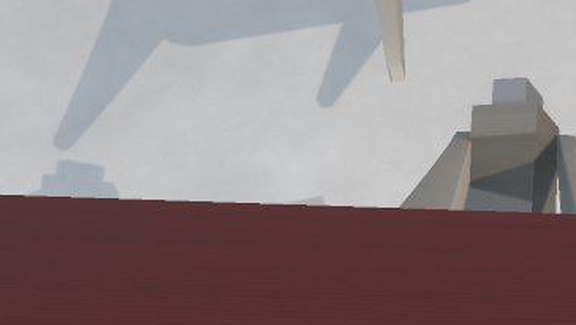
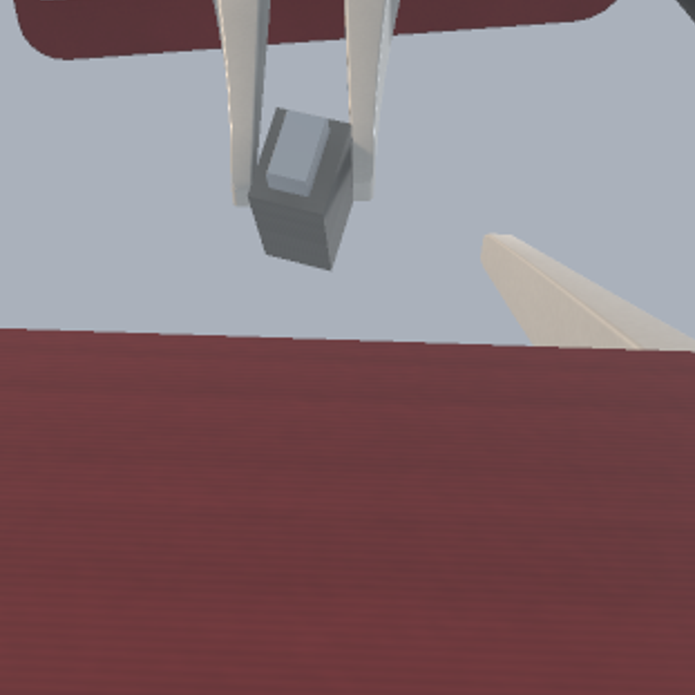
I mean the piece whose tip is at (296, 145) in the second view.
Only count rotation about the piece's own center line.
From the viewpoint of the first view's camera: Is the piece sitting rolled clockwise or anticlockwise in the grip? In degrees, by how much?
18° anticlockwise
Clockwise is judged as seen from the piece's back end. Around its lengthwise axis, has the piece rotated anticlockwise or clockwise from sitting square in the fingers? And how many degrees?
18° anticlockwise
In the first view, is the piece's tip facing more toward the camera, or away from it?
away
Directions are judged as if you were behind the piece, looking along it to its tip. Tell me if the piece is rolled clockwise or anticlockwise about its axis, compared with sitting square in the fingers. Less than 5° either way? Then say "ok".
anticlockwise
